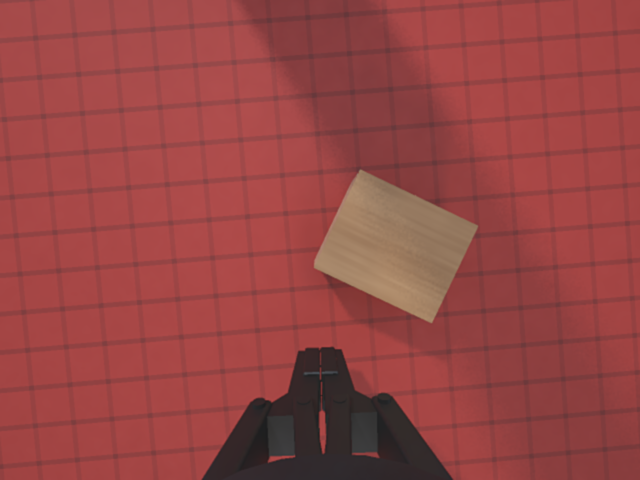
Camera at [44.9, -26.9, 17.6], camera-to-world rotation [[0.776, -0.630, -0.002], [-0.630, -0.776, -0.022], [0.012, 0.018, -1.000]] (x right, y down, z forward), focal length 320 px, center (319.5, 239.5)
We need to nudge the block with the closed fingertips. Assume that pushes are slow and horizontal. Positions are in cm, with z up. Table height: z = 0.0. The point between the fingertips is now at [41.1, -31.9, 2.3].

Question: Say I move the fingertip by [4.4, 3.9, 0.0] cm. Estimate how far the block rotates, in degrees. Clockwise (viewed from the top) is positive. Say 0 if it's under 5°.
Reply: 30
